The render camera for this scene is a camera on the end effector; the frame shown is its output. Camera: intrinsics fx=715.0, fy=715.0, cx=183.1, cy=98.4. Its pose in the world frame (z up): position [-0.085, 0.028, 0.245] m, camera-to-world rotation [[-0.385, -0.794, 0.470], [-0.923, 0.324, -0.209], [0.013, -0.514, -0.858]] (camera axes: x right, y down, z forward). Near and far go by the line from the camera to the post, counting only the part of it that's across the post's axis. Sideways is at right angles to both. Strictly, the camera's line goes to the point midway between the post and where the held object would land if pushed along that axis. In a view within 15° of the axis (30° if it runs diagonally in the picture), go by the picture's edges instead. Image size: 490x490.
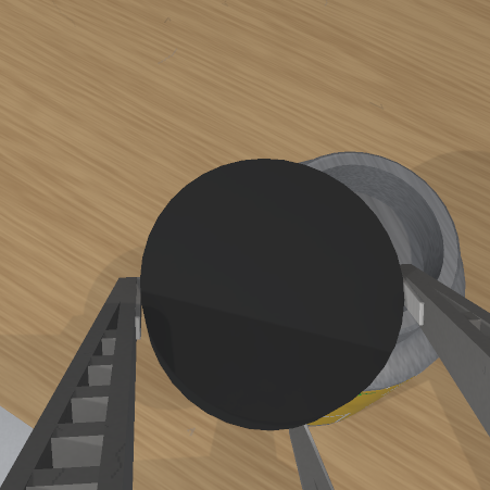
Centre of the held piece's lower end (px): (262,301)
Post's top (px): (363,236)
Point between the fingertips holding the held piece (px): (266,280)
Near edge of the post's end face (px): (321,316)
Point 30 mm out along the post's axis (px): (399,182)
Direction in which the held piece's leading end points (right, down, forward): [0.00, 0.49, 0.87]
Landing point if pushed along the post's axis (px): (258,311)
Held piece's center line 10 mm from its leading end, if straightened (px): (267,287)
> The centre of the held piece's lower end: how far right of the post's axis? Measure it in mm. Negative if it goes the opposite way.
-12.0
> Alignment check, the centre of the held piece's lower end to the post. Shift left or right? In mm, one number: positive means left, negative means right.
-12.0
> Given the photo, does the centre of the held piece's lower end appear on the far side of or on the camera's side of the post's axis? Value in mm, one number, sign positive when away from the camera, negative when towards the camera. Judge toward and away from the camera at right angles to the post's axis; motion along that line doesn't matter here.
-27.5
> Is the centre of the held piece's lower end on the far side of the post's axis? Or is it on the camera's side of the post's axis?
Camera's side
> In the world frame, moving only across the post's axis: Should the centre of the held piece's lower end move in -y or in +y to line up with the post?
-y
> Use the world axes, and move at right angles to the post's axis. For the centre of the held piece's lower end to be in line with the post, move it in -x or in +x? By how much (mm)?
+x, 6.0 mm
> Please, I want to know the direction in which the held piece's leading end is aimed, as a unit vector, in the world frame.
[0.02, -0.02, -1.00]
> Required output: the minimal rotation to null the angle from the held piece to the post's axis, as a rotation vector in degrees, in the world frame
[1, 1, 0]
